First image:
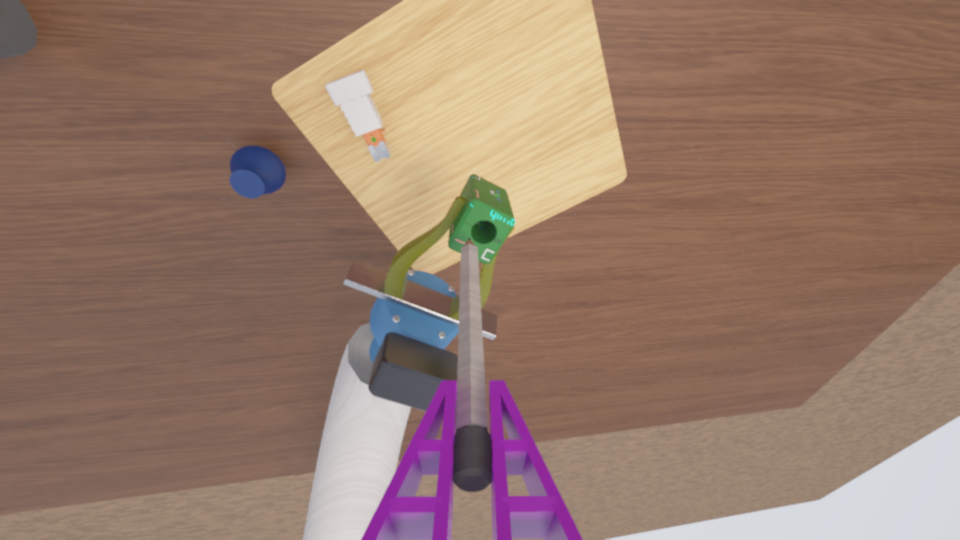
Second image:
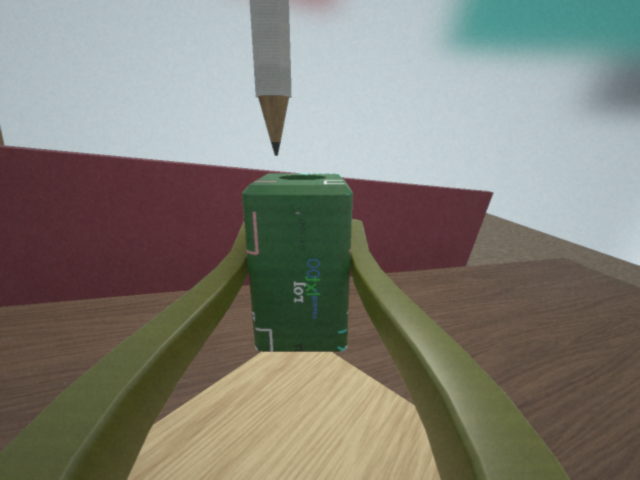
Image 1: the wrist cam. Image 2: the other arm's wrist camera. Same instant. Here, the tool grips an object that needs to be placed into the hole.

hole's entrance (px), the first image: (483, 232)
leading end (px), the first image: (469, 238)
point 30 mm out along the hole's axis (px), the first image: (486, 261)
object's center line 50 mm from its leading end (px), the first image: (470, 296)
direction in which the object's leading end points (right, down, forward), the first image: [-0.03, -0.53, 0.85]
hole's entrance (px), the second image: (302, 177)
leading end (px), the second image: (276, 155)
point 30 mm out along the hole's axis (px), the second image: (300, 57)
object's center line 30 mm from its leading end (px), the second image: (270, 23)
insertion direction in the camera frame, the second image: [0.00, 0.95, 0.32]
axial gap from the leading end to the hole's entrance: 6 mm
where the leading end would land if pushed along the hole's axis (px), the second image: (277, 178)
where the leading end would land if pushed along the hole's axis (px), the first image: (469, 233)
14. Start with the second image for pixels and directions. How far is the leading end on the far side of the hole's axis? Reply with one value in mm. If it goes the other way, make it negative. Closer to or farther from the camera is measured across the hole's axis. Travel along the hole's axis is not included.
-3
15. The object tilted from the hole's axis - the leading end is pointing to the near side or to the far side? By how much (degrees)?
0.0 deg
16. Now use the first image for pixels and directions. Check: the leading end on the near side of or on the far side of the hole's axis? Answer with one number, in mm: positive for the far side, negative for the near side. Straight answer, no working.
0
